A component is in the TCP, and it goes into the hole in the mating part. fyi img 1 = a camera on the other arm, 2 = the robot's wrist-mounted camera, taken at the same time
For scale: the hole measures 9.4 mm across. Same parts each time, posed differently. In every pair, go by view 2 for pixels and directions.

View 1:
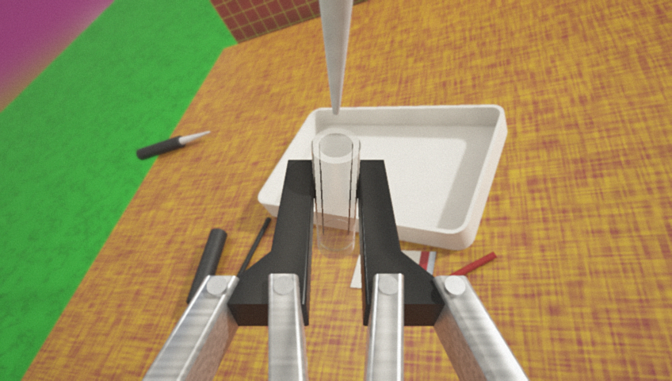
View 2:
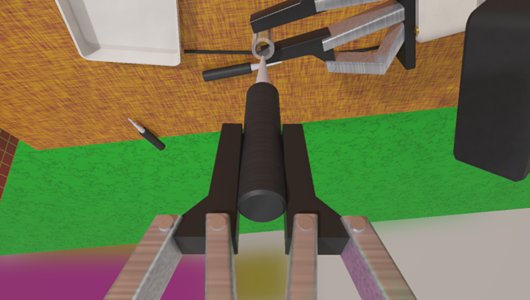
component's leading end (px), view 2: (262, 57)

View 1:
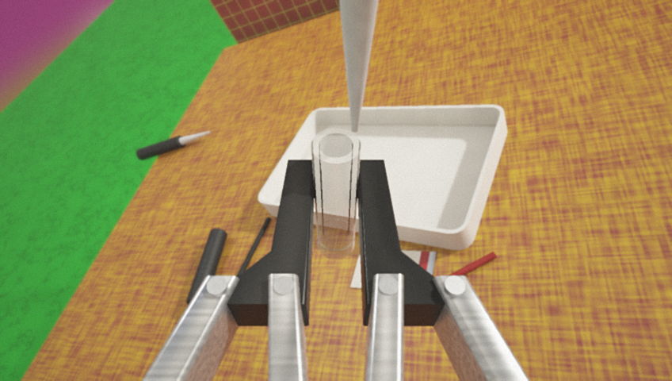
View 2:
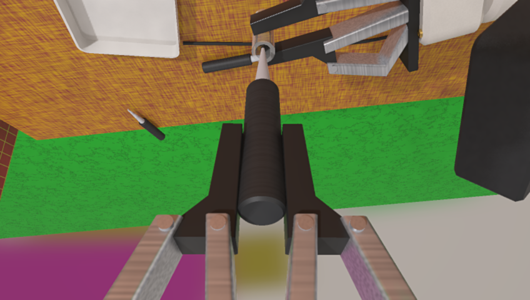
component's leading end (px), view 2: (262, 49)

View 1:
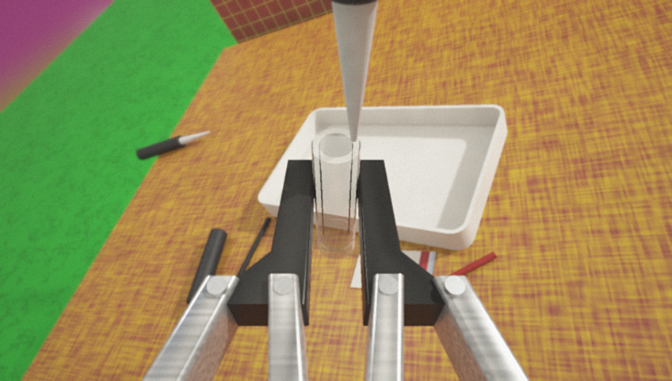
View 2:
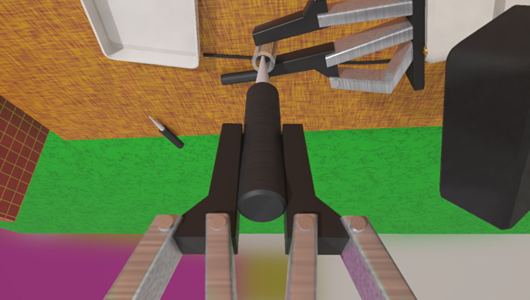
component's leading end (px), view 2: (262, 57)

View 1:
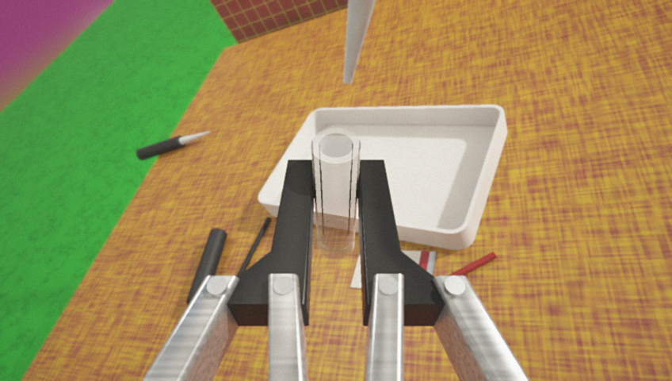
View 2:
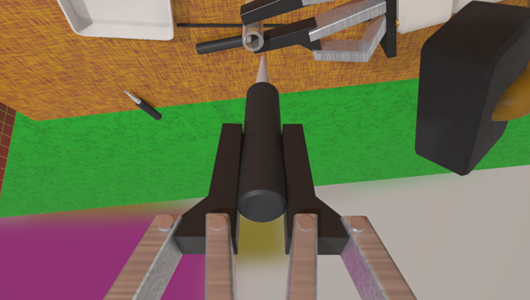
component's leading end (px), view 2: (262, 57)

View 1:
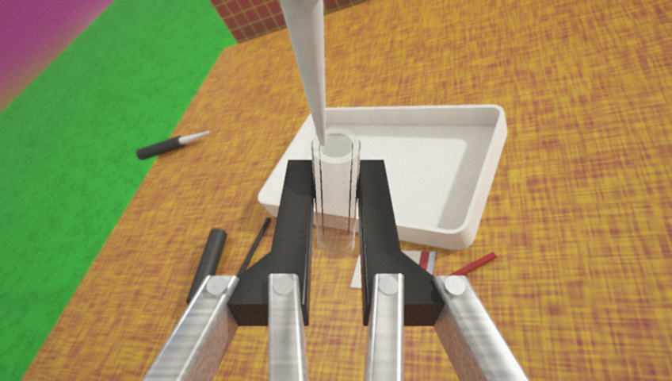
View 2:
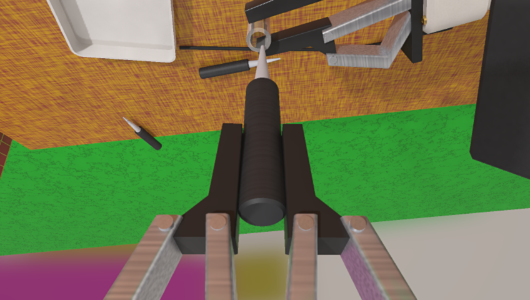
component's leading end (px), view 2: (262, 46)

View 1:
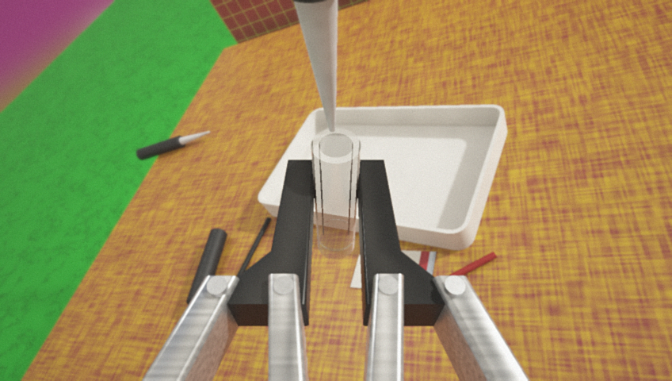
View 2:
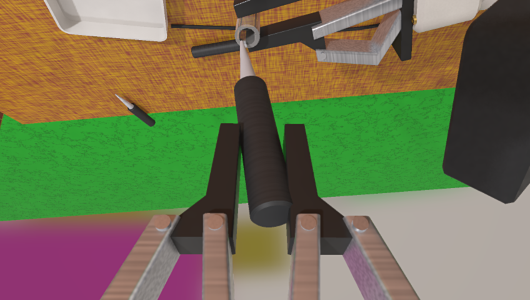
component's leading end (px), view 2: (241, 41)
